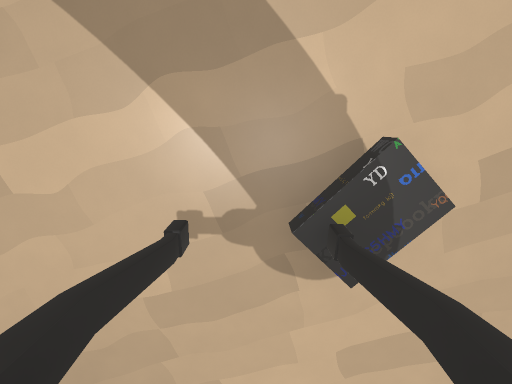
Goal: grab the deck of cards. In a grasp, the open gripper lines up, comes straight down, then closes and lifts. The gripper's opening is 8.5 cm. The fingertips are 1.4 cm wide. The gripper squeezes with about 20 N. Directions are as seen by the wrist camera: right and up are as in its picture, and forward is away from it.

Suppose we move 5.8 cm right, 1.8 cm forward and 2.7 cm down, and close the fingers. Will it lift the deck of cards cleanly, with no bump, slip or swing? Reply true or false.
false
